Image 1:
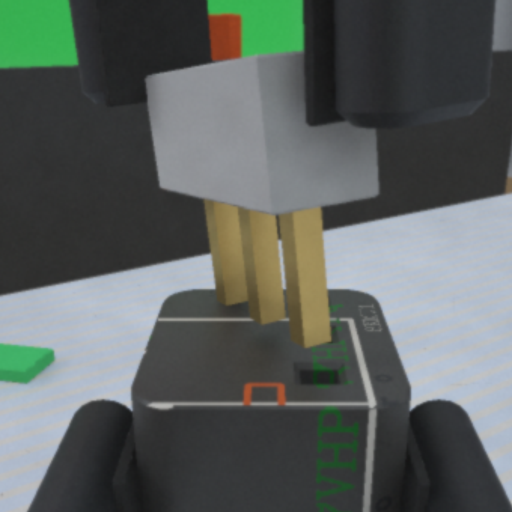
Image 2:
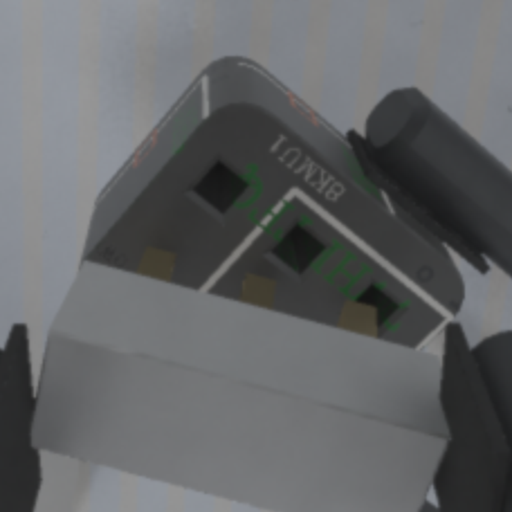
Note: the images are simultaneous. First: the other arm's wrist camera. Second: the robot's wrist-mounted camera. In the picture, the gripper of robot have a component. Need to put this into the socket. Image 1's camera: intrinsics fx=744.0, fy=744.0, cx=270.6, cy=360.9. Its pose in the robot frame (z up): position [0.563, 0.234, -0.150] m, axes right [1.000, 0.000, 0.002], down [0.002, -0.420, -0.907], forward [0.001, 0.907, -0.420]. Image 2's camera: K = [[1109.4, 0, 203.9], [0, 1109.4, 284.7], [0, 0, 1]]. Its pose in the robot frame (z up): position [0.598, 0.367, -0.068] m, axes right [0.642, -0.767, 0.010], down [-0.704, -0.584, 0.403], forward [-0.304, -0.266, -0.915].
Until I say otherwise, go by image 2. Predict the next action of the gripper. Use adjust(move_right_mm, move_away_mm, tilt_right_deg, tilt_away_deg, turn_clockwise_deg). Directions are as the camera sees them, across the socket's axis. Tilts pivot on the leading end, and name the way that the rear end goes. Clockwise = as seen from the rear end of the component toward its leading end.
adjust(5.6, -3.1, 7, 0, 26)
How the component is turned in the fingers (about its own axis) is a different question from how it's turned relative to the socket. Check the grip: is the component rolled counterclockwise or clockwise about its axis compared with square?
clockwise
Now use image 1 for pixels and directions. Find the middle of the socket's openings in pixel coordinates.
[314, 334]
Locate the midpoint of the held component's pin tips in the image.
[267, 318]
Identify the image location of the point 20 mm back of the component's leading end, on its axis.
[251, 166]
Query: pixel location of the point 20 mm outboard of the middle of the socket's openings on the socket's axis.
[318, 184]
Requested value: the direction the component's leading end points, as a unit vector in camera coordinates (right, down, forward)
[0.10, 0.93, 0.35]
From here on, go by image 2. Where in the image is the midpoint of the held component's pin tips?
[257, 290]
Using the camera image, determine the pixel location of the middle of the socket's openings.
[299, 251]
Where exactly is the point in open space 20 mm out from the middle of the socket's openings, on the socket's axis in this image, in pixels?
[316, 326]
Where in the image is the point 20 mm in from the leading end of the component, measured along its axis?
[243, 375]
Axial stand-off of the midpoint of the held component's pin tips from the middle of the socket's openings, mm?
1.8 mm
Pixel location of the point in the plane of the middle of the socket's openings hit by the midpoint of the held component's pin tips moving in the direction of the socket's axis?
[256, 283]
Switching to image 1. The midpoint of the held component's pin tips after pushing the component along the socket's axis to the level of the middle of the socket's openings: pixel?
[267, 331]
